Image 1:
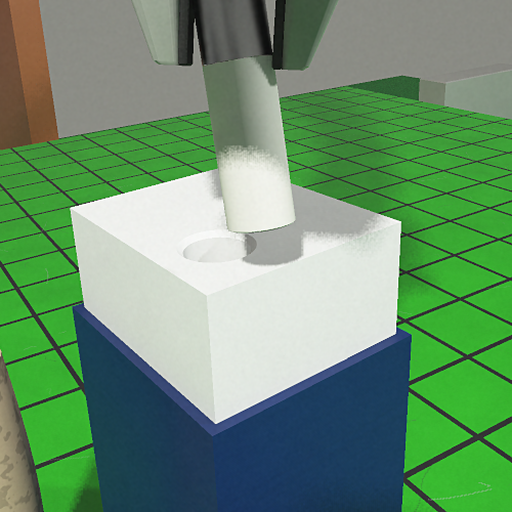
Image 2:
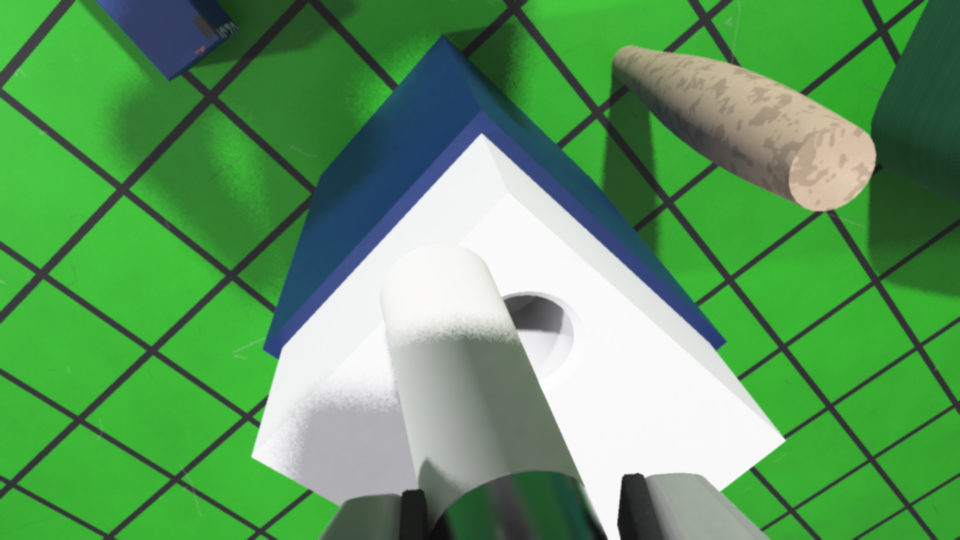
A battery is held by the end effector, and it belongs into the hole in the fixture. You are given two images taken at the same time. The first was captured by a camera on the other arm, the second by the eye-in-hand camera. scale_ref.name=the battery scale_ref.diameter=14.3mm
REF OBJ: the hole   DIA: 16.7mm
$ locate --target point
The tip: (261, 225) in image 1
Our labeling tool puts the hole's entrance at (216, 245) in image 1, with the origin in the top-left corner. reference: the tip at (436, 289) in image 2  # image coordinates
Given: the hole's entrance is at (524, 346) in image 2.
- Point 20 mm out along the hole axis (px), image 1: (211, 166)
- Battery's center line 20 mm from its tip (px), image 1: (247, 130)
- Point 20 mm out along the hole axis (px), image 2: (550, 429)
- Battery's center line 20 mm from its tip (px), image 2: (473, 406)
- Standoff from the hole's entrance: 13 mm
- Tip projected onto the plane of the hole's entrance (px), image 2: (431, 248)
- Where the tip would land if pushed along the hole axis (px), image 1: (263, 280)
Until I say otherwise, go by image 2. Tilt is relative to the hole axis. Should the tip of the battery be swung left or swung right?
It should be swung right.
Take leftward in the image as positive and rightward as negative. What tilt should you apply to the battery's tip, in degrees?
-6°
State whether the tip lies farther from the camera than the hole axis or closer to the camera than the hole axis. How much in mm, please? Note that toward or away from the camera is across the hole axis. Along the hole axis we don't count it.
20 mm closer
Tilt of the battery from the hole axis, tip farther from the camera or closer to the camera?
Closer
